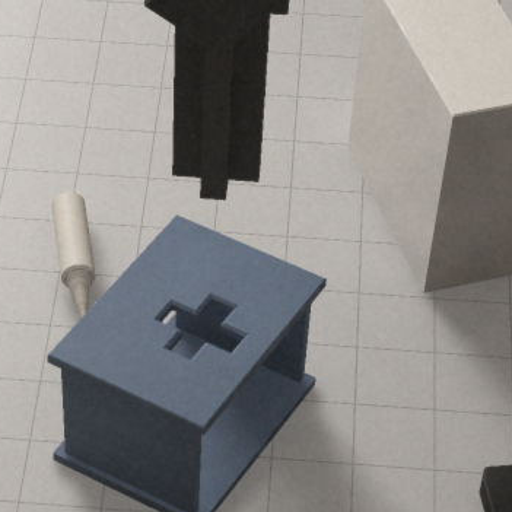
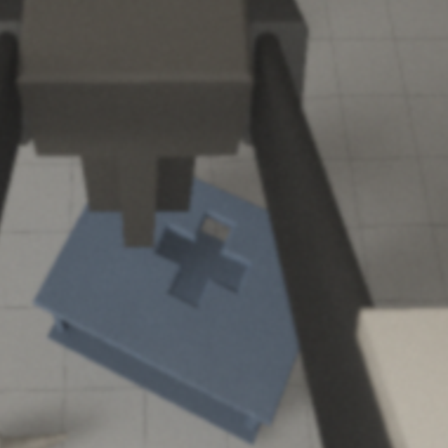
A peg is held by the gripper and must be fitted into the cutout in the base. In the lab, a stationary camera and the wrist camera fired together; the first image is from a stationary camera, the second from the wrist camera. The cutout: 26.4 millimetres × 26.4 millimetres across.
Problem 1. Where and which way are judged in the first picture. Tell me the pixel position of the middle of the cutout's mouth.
(201, 326)
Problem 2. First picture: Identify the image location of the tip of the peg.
(216, 172)
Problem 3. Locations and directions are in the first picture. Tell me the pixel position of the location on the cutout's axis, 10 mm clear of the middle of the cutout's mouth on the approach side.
(202, 303)
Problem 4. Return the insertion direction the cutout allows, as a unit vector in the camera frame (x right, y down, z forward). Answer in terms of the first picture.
[-0.01, 0.61, 0.79]
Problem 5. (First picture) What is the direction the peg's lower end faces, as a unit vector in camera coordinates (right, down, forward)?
[-0.01, 0.61, 0.79]
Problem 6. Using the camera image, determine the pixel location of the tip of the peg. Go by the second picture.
(139, 198)
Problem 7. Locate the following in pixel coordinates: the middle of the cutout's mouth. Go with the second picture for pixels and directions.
(202, 257)
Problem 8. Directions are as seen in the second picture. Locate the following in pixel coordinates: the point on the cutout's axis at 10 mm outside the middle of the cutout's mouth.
(204, 247)
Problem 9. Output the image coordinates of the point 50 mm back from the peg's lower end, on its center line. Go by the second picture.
(138, 113)
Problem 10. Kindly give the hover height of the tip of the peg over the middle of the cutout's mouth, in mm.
45.6 mm
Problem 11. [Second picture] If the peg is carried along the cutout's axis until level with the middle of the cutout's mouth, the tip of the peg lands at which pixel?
(140, 252)
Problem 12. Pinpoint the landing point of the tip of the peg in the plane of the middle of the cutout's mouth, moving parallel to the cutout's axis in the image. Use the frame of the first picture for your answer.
(211, 284)
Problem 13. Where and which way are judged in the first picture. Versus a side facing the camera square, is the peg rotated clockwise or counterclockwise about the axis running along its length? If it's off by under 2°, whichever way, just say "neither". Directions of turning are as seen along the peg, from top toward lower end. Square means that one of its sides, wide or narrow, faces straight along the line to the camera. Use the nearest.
Clockwise
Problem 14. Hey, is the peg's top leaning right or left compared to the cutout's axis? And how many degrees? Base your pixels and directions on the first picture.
0.0°
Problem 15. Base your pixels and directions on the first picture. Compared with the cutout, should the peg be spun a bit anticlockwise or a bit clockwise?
clockwise
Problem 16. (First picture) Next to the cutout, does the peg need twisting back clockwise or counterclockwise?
clockwise
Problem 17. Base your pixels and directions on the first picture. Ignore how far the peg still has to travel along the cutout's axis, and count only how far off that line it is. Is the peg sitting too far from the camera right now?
Yes
